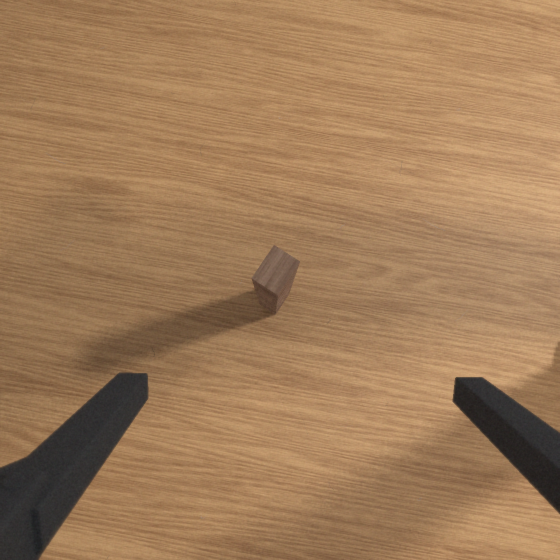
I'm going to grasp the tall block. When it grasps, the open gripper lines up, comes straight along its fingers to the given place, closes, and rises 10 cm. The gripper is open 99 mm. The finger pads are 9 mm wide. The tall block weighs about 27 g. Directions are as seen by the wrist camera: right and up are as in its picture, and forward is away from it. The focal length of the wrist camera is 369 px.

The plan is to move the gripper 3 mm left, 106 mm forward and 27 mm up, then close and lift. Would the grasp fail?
No.

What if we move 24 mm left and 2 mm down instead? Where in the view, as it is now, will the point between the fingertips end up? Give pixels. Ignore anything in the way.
(227, 394)

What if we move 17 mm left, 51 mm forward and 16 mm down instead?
(257, 390)
